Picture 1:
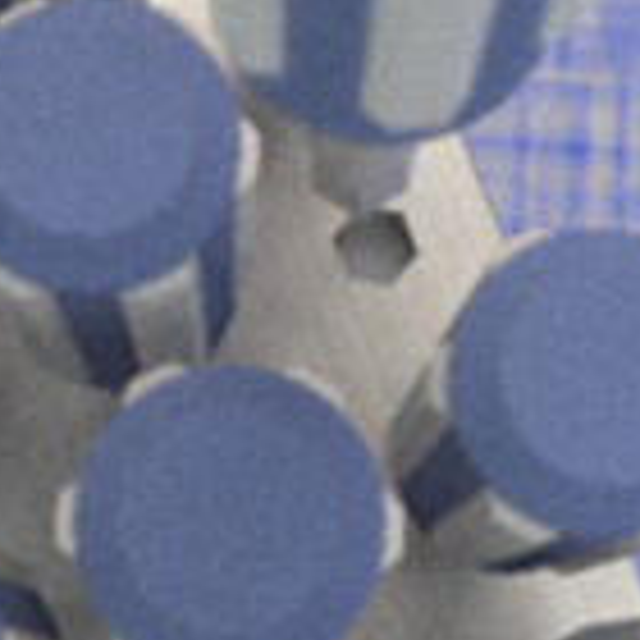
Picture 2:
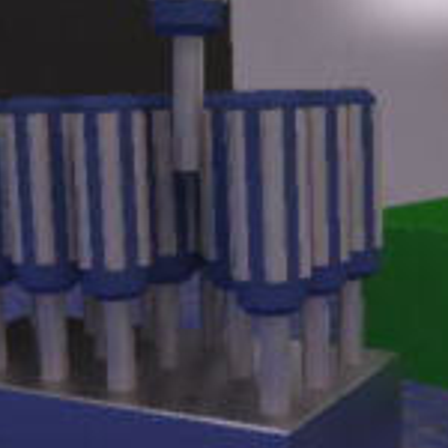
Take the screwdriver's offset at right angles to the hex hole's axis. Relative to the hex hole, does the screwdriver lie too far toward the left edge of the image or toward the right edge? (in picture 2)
It lies too far toward the right edge.

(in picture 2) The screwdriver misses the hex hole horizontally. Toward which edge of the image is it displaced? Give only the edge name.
right

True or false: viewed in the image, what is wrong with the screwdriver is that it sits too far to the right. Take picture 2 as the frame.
True

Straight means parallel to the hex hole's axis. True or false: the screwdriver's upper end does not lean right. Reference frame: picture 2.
false

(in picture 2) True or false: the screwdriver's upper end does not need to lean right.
true

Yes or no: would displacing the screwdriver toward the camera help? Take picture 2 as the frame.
Yes

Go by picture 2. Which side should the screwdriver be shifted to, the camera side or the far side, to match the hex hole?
The camera side, 8 mm.
